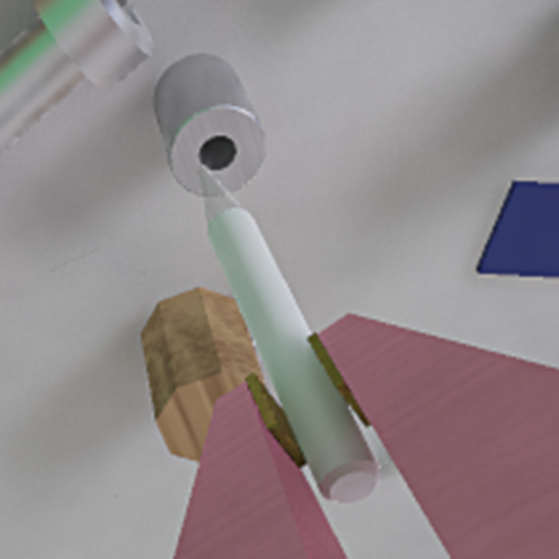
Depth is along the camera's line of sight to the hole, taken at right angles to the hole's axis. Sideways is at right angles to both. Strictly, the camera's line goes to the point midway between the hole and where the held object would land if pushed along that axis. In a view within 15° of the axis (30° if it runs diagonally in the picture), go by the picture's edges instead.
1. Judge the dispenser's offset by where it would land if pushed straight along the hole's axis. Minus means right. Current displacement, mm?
4 mm
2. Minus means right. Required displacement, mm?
-4 mm
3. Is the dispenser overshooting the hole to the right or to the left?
left
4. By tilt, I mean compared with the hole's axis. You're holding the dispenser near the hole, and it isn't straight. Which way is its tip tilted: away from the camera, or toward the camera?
toward
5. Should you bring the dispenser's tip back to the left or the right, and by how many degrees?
The right, 4°
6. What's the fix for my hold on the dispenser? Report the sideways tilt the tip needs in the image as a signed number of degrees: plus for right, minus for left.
4°
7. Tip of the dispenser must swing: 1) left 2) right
2
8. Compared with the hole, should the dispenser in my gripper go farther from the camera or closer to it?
It should go farther from the camera.
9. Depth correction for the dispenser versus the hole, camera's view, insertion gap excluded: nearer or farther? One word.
farther
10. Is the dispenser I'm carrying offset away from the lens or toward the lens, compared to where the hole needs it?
It's offset toward the lens.
